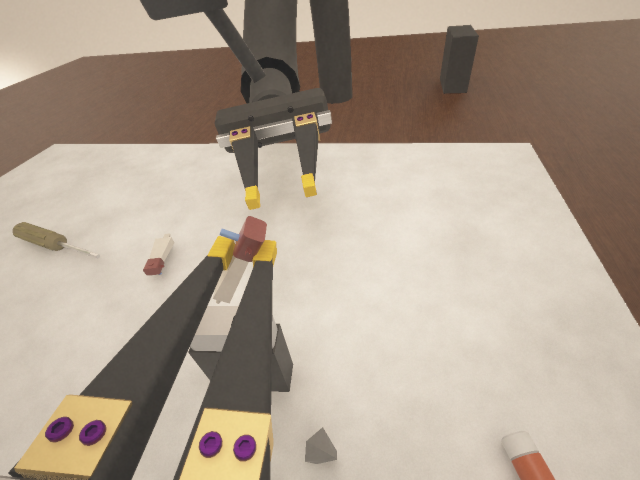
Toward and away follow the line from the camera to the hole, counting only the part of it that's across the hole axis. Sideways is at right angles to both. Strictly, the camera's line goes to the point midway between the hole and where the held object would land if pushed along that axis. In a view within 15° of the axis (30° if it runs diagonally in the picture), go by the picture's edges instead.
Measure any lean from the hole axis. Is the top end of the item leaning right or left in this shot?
Right.

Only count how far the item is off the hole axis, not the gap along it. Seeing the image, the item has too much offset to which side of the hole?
The left

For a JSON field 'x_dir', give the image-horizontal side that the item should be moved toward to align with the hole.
right

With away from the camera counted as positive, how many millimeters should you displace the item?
-2.6 mm

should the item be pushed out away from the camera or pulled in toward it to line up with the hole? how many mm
pulled in toward the camera, 2.6 mm

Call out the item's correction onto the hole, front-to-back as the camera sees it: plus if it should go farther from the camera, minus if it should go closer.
-2.6 mm
